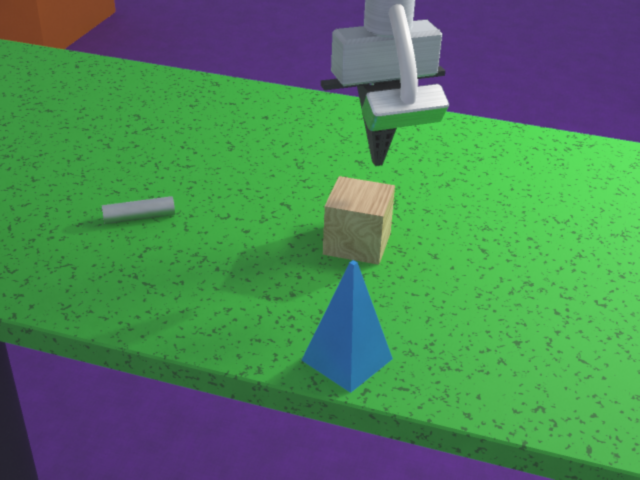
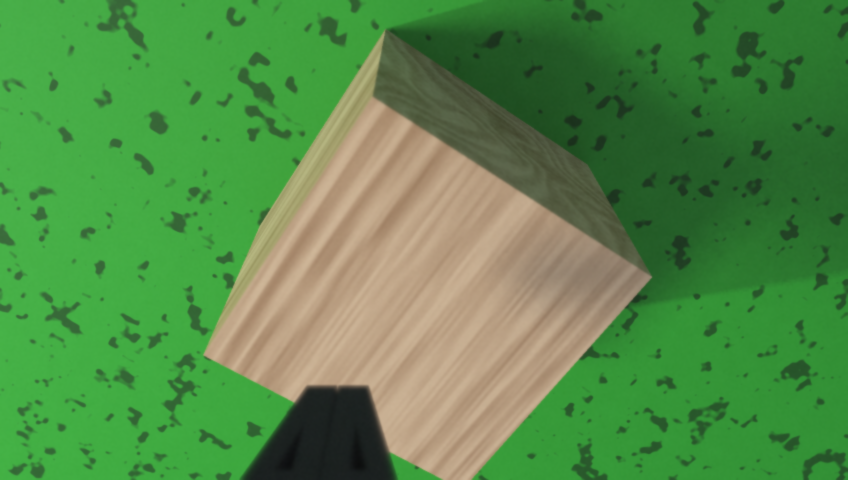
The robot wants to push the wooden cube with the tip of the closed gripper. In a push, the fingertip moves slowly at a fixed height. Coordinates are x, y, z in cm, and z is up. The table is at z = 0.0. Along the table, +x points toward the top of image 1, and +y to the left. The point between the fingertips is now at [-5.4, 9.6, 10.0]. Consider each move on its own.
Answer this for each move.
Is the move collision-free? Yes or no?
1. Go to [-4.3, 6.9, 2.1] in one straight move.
No
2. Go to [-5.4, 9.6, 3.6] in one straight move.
No
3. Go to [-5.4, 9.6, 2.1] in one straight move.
No
